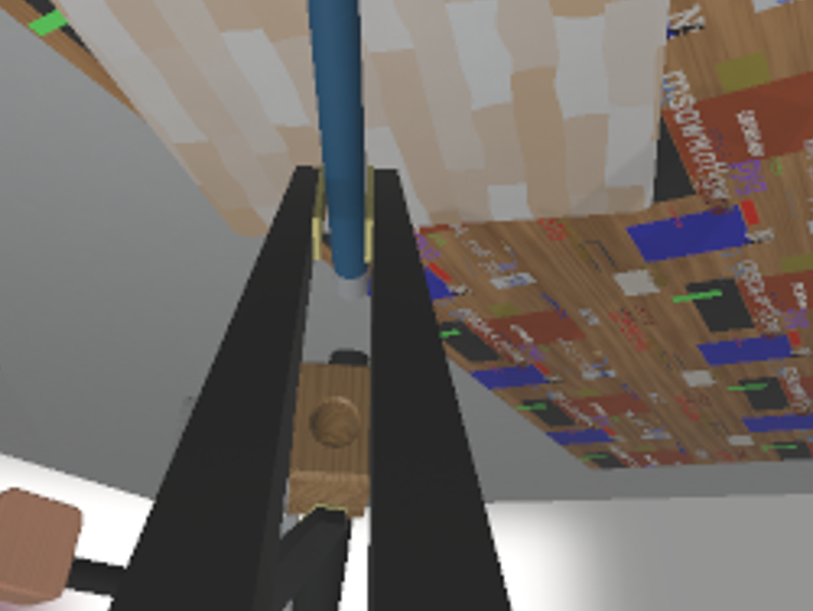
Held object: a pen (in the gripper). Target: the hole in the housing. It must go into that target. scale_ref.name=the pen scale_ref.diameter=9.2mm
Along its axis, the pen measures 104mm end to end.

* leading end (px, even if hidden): (352, 287)
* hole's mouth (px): (335, 421)
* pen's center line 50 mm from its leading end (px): (343, 155)
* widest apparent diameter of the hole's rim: 46 px
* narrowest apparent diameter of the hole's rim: 45 px
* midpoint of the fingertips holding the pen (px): (346, 183)
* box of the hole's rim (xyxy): [312, 399, 358, 444]
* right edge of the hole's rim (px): (358, 425)
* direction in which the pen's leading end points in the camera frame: [0.03, 0.70, 0.71]
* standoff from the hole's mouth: 61.1 mm
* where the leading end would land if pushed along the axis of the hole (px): (337, 393)
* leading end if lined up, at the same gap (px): (350, 318)
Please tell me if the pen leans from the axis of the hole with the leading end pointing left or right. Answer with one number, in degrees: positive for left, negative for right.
-7
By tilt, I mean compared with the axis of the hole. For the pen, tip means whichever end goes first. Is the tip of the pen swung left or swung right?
It's swung right.
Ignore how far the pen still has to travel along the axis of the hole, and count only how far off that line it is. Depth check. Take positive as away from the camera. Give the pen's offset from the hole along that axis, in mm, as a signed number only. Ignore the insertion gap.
+9.3
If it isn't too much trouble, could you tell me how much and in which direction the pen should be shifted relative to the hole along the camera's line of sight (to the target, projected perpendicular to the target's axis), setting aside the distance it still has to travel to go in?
9.3 mm toward the camera
